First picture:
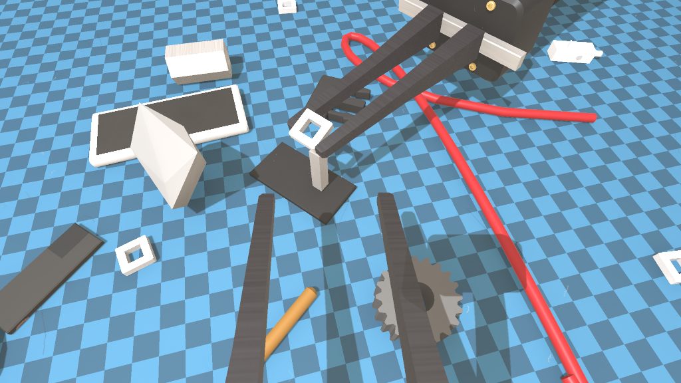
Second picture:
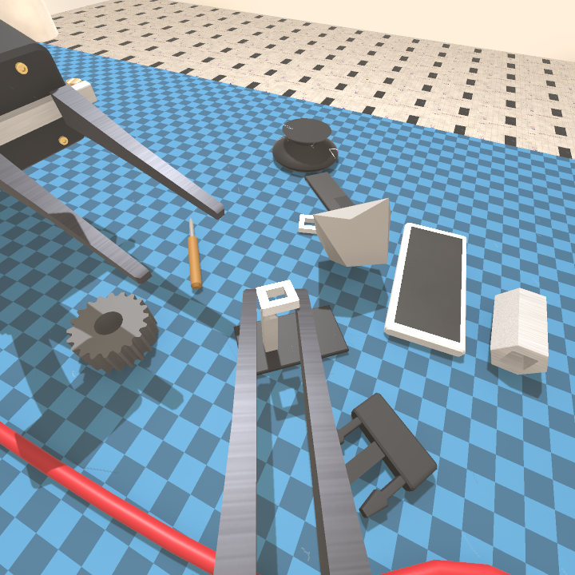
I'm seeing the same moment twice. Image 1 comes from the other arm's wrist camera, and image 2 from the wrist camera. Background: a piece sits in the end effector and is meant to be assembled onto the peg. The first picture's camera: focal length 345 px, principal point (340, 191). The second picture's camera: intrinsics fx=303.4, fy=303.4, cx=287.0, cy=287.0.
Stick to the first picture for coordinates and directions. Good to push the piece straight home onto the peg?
No. Swing the piece's tail end 10 degrees to the right and 16 degrees further from the camera, pivoting on its leading end. Shift the piece 2.3 mm to the right and 3.7 mm nearer to the camera. Then guide it straight on.
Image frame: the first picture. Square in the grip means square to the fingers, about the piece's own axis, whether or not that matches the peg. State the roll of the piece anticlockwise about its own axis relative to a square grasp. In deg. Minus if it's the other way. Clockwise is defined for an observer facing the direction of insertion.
10
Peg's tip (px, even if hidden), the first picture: (317, 148)
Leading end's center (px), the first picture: (312, 132)
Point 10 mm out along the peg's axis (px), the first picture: (316, 136)
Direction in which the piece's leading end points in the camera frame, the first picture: [0.13, 0.26, 0.96]
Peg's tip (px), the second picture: (268, 311)
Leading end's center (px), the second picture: (277, 301)
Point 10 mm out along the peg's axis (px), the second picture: (268, 300)
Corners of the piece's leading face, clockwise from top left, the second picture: (256, 295), (290, 287), (300, 308), (263, 317)
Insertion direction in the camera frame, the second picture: [-0.03, 0.61, 0.80]
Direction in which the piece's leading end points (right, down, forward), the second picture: [0.11, 0.81, 0.58]
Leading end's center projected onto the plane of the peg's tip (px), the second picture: (277, 312)
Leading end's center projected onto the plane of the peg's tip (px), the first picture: (313, 143)
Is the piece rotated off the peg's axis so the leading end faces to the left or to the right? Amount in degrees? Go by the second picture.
7 degrees right
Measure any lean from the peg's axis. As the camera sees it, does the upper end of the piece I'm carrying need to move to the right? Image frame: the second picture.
Yes
